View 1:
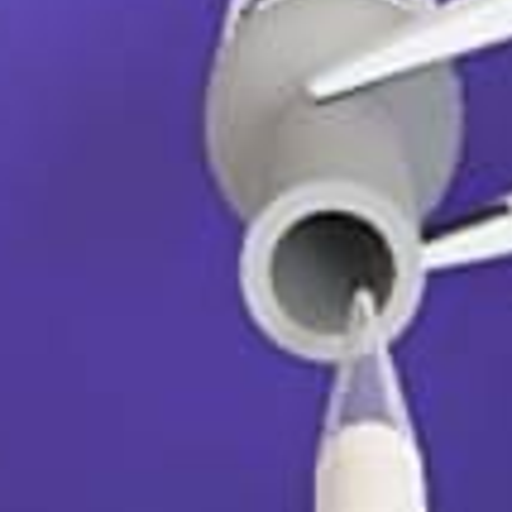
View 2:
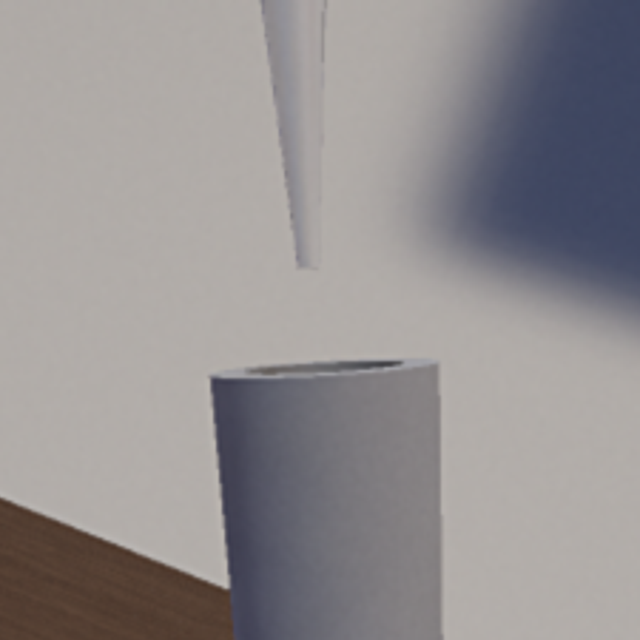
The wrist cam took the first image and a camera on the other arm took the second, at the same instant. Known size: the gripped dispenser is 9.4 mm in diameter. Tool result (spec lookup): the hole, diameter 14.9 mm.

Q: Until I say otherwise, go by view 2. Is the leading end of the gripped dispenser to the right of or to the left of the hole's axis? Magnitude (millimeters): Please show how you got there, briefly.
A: Tip at (308, 268), hole at (324, 367)
Gap along the axis ≈ 8.4 mm
Pushed straight in, it lands at (314, 370)
Its miss has a component of 10.2 px left
Scale that way ≈ 10.95 px/mm
Offset = 10.2 / 10.95 = 0.9 mm
Final answer: left, 0.9 mm

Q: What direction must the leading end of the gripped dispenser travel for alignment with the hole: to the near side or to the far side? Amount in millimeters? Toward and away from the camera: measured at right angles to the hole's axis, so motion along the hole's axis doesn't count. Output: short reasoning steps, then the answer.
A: View 2: tip at (308, 268), hole at (324, 367)
View 1: tip at (362, 298), hole at (332, 273)
Let g be the gap along the axis, d the offset away from view 2's camera, and s the offset to the right in view 2
s ≈ -0.9 mm
In view 2 it looks 8.2 mm out along the axis: 1.0 g + 0.06 d = 8.2
In view 1 it looks 3.4 mm across the axis (right is positive): -0.96 d - 0.29 s = 3.4
Solving: g = 8.4 mm, d = -3.3 mm
Final answer: far side, 3.3 mm
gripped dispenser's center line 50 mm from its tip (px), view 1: (369, 493)
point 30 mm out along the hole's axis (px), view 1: (332, 370)
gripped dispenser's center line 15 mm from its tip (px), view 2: (297, 68)
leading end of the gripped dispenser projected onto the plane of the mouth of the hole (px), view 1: (361, 273)
